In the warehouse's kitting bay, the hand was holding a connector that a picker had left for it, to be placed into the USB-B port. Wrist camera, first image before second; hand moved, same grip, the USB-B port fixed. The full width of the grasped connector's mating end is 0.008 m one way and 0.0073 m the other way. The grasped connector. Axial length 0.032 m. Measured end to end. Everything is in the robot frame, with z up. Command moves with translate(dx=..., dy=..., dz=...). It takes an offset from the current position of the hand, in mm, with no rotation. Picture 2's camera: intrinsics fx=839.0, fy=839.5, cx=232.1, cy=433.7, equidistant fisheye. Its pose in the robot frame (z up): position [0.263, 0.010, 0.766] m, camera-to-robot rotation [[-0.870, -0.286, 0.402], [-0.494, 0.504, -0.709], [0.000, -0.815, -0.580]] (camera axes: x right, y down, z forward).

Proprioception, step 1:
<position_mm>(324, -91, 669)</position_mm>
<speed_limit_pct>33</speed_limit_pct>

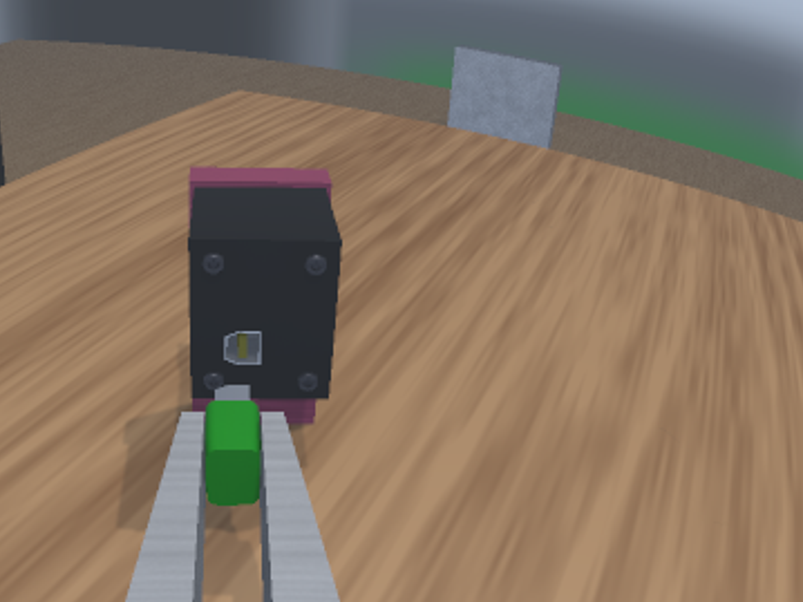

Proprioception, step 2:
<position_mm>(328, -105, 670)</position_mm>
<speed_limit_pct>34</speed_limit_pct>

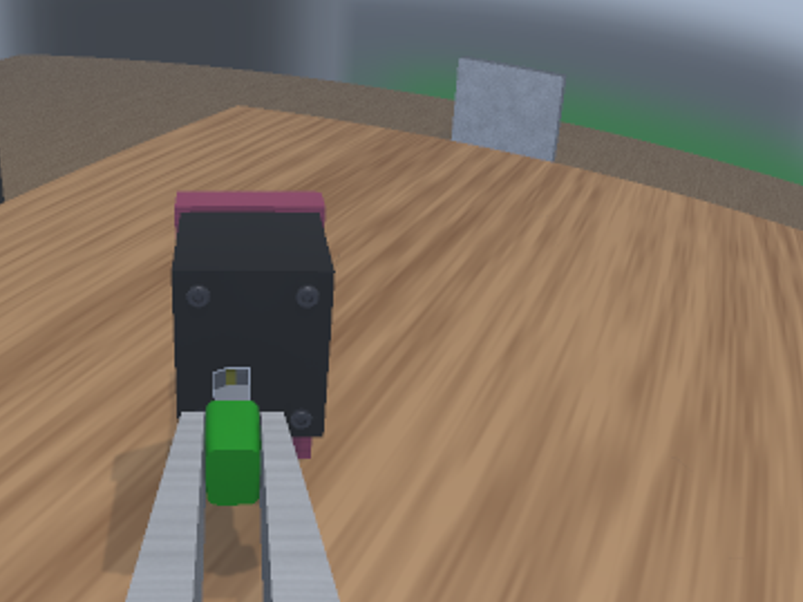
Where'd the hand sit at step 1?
(324, -91, 669)
